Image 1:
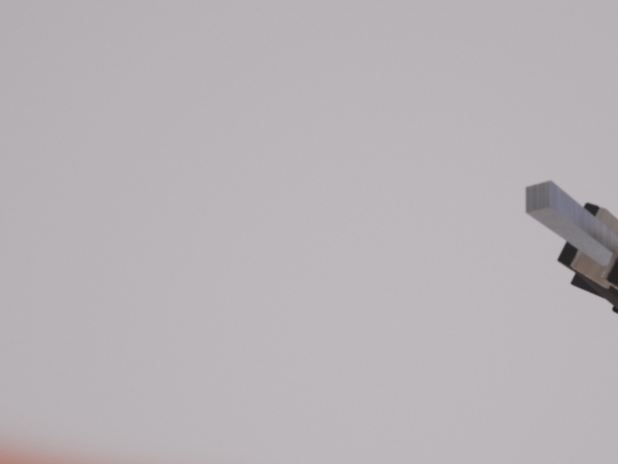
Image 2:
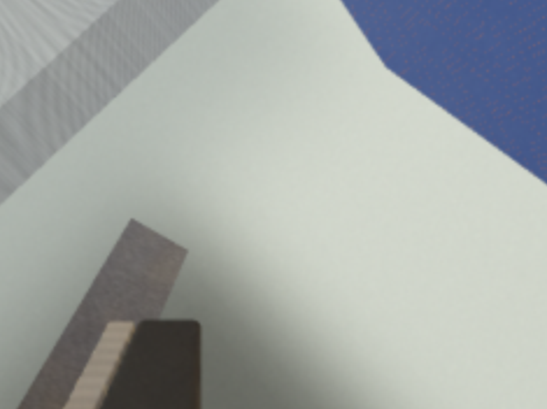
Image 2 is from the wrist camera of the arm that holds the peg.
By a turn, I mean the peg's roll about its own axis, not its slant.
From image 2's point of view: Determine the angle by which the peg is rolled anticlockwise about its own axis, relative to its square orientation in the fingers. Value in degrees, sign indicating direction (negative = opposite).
-29.7
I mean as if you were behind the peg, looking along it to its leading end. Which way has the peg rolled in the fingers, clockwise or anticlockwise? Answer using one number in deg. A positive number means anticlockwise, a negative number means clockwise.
-29.7
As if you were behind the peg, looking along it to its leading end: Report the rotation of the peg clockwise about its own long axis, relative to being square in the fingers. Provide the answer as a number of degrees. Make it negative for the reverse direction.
29.7
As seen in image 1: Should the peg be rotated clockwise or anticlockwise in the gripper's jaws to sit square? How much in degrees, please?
29.7 deg clockwise
